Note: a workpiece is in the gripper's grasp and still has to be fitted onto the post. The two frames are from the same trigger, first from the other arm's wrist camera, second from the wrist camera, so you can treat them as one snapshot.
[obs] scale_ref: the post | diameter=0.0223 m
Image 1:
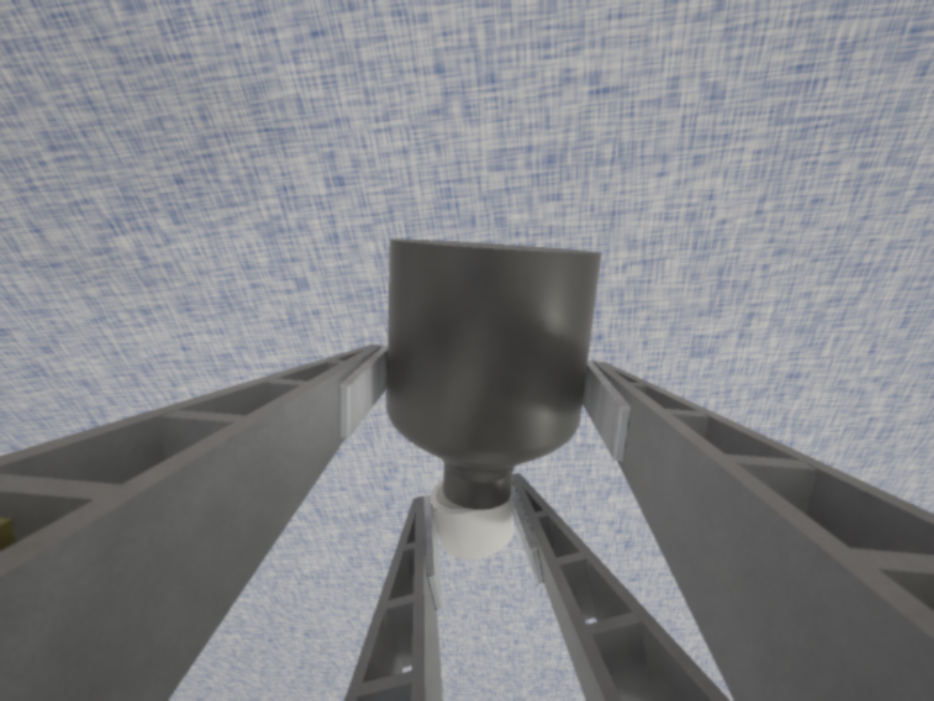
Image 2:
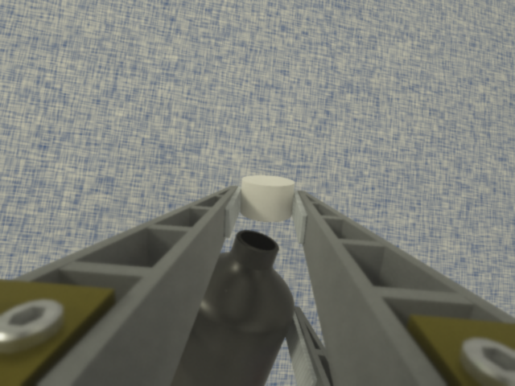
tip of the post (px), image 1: [476, 491]
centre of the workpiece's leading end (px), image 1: [467, 489]
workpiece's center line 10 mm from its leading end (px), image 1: [472, 513]
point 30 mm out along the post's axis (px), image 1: [470, 570]
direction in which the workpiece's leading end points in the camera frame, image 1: [-0.19, -0.95, -0.25]
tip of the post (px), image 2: [258, 240]
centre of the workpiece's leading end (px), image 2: [265, 213]
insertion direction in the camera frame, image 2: [-0.31, 0.92, 0.22]
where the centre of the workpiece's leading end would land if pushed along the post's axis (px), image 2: [260, 228]
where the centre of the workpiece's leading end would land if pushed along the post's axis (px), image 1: [469, 465]
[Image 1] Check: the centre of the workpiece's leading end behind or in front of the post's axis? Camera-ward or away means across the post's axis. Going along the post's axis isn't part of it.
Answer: behind
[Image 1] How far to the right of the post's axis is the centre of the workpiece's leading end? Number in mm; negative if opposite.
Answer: -3
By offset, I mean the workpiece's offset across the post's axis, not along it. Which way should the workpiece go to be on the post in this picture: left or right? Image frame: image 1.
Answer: right
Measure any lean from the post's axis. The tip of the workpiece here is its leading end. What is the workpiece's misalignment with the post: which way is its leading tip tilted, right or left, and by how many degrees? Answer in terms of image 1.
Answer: Left, 15 degrees
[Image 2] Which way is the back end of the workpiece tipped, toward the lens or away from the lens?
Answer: Toward the lens
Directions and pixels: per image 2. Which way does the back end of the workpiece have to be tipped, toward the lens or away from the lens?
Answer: Away from the lens
